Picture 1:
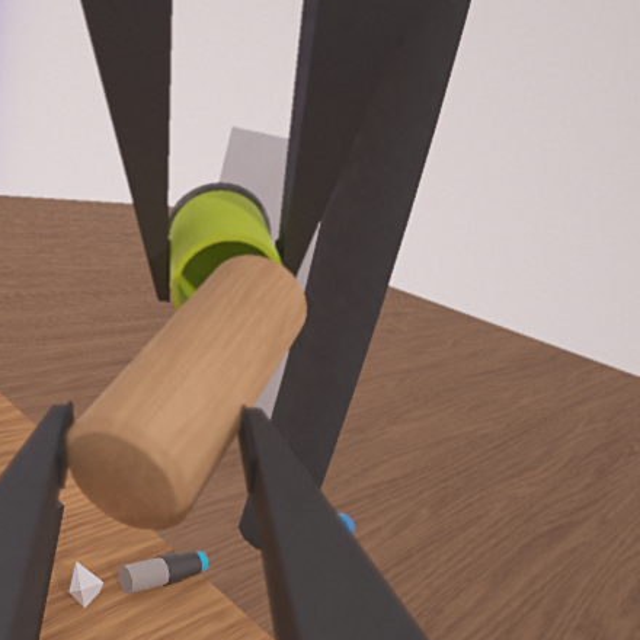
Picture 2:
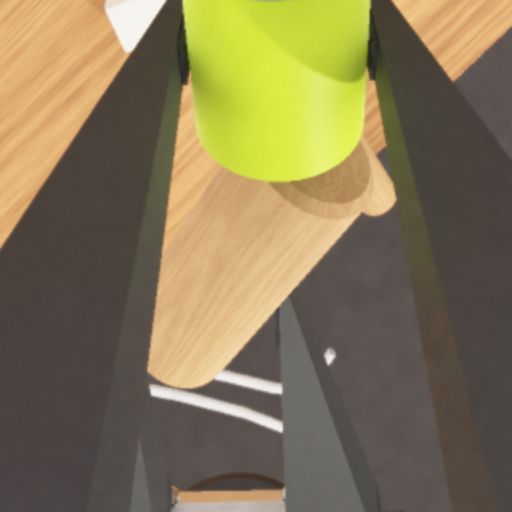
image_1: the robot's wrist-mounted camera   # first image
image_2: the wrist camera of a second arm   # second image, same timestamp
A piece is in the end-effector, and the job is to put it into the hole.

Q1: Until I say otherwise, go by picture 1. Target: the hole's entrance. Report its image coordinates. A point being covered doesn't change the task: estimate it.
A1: x=227, y=287
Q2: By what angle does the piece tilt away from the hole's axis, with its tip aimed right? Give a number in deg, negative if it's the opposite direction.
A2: 27
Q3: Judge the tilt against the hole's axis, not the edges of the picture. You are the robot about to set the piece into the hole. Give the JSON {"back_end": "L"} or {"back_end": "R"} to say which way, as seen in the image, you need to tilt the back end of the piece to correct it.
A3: {"back_end": "R"}
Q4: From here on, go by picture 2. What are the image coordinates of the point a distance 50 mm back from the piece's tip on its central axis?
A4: x=202, y=298
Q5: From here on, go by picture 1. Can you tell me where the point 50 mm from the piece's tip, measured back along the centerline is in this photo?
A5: x=157, y=431
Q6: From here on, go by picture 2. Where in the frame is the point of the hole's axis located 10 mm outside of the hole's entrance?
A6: x=280, y=159
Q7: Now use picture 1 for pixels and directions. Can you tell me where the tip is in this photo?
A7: x=257, y=299
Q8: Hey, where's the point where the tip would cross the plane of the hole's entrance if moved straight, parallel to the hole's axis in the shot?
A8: x=253, y=285
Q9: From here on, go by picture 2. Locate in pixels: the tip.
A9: x=317, y=148
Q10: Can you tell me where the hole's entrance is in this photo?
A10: x=279, y=115
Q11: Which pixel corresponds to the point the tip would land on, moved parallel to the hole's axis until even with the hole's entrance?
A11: x=317, y=116
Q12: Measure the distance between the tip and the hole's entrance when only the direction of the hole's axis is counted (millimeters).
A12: 7.2 mm
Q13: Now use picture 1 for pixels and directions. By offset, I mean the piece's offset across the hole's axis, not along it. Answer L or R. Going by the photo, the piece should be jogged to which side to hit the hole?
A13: L
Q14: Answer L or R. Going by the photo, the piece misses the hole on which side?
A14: R
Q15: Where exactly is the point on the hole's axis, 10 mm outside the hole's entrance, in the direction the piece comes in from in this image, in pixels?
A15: x=231, y=306
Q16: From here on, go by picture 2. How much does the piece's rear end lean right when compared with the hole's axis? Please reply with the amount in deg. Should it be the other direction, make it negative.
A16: -27
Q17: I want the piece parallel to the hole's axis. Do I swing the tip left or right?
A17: Left
